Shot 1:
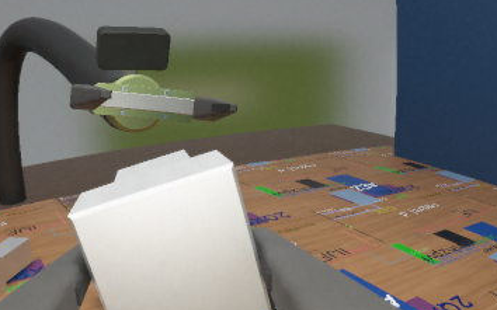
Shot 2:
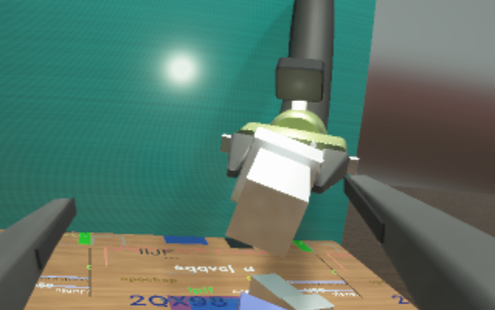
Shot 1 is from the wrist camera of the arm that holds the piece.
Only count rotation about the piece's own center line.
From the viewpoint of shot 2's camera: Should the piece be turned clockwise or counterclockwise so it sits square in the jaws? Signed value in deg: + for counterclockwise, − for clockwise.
12
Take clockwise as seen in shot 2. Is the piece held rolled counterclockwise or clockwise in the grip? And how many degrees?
Clockwise, 12°
